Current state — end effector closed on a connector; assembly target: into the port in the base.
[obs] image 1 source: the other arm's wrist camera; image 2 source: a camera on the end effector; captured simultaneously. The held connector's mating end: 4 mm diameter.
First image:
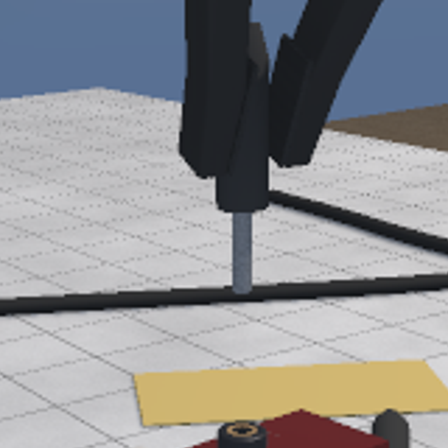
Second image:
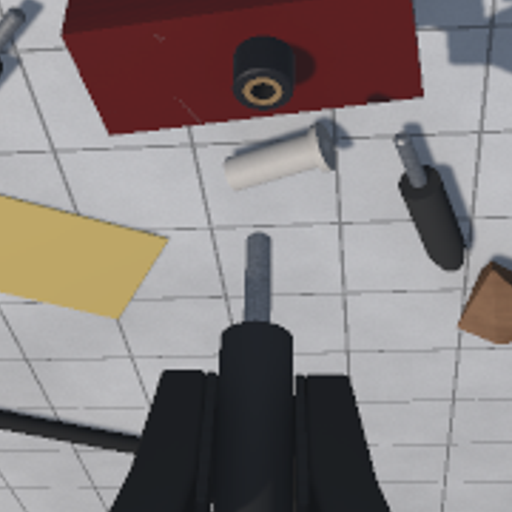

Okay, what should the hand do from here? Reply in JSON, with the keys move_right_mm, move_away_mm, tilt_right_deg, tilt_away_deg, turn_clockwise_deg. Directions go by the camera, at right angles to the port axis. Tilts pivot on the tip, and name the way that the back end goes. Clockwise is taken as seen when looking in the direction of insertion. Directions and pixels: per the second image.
{"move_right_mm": 0.0, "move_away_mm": -0.1, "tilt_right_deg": 0, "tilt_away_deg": 0, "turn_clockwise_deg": 0}
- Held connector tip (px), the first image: (242, 292)
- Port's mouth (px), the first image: (241, 430)
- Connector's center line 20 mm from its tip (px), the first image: (242, 197)
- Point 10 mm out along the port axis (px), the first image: (242, 387)
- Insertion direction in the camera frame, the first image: [0.04, 0.92, 0.38]
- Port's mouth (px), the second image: (262, 91)
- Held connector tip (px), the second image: (259, 237)
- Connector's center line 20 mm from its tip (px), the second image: (256, 351)
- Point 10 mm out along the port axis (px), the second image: (261, 134)
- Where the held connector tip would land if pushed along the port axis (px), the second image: (263, 91)
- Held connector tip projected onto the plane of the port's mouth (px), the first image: (241, 430)
